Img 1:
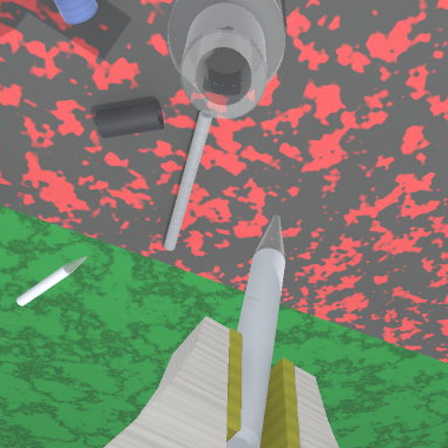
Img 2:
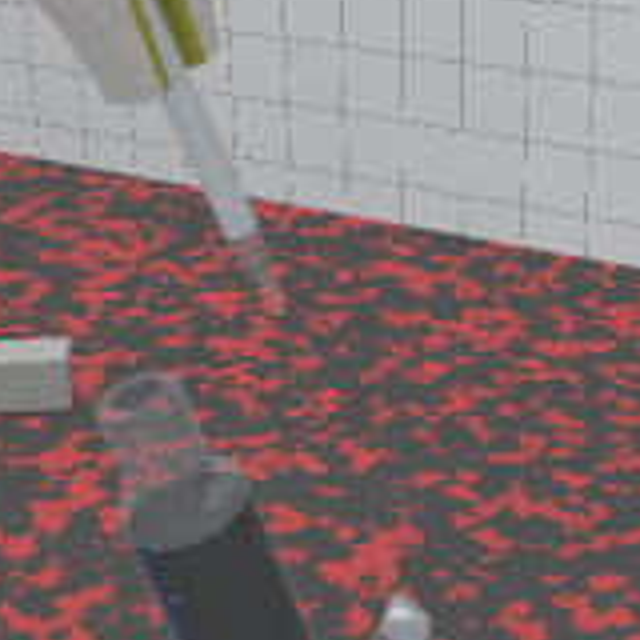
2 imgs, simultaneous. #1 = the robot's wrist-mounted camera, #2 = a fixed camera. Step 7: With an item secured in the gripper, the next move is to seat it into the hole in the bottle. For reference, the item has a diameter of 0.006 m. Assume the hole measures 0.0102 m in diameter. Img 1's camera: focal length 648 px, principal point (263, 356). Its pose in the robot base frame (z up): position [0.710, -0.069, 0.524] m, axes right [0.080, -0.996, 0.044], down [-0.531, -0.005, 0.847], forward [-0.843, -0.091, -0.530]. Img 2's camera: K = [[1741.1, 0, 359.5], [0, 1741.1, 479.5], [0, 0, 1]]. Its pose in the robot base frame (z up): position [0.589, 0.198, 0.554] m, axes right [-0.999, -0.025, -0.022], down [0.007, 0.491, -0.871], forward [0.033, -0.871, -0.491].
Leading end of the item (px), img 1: (276, 217)
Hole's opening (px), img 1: (223, 77)
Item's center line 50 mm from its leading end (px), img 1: (249, 371)
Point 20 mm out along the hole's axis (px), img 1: (220, 120)
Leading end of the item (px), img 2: (282, 314)
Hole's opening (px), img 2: (135, 394)
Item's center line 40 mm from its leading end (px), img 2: (191, 121)
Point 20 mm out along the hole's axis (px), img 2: (92, 295)
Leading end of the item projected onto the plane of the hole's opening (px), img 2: (285, 322)
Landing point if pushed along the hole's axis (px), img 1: (276, 213)
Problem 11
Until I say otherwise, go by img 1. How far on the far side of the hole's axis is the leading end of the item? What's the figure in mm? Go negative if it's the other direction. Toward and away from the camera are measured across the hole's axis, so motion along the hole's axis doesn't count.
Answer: 27.6
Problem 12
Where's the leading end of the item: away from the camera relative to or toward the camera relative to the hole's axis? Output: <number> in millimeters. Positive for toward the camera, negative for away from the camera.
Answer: -27.6
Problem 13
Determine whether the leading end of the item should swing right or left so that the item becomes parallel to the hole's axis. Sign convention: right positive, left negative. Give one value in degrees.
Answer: -7
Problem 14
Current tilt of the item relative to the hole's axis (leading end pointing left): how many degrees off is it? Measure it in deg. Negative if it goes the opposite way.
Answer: -7
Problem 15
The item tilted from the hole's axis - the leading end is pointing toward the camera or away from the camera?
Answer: Away
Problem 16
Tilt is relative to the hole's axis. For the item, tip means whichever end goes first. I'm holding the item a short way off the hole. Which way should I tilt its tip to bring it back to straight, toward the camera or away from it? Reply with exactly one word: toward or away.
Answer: toward
